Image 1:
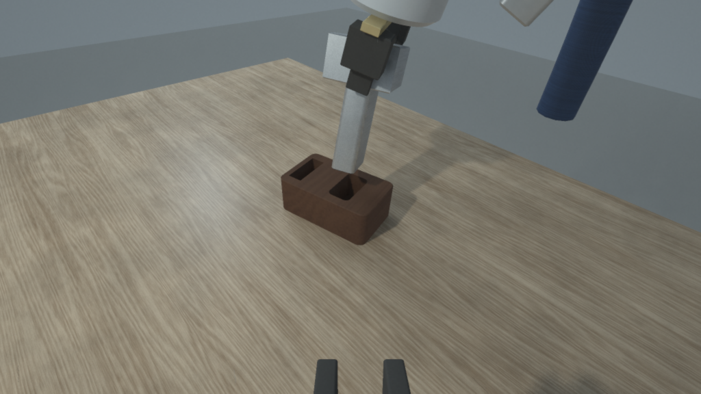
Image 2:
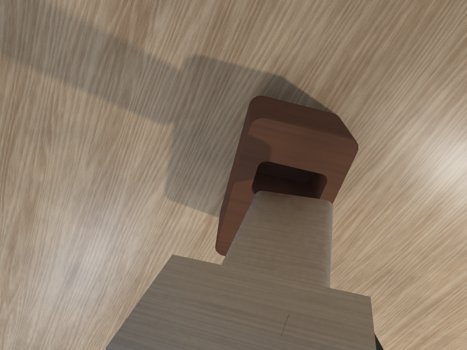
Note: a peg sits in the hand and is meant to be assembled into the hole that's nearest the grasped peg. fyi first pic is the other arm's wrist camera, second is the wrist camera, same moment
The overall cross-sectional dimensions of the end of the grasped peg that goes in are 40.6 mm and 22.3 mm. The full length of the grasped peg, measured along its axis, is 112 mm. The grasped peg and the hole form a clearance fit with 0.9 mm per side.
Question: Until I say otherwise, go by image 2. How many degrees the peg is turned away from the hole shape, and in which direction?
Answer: 14° counterclockwise
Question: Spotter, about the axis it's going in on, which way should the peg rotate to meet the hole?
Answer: Clockwise
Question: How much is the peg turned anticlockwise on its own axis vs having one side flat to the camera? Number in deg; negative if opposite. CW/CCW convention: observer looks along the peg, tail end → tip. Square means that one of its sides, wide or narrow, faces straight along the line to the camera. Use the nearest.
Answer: 7
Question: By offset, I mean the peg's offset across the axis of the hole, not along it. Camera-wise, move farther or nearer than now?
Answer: Nearer
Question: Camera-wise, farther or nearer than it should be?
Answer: Farther
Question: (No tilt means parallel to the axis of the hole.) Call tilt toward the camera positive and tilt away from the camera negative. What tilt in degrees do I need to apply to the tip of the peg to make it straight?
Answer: +7°
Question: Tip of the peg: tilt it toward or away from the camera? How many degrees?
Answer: Toward, 7°
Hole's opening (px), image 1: (348, 186)
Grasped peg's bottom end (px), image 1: (347, 165)
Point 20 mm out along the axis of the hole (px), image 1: (349, 170)
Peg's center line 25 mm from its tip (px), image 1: (352, 140)
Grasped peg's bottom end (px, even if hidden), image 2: (292, 212)
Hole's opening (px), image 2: (288, 184)
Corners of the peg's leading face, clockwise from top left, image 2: (256, 190), (332, 201), (327, 235), (255, 222)
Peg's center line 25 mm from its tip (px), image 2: (284, 240)
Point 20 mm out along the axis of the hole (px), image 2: (292, 203)
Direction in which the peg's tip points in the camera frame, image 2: [0.29, -0.42, 0.86]
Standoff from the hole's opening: 25 mm
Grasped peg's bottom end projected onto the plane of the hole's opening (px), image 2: (287, 187)
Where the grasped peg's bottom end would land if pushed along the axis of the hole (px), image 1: (346, 185)
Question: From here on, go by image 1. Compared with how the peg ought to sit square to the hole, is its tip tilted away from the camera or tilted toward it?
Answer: Toward it
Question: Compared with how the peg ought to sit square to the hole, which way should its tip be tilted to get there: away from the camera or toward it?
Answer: Away from the camera
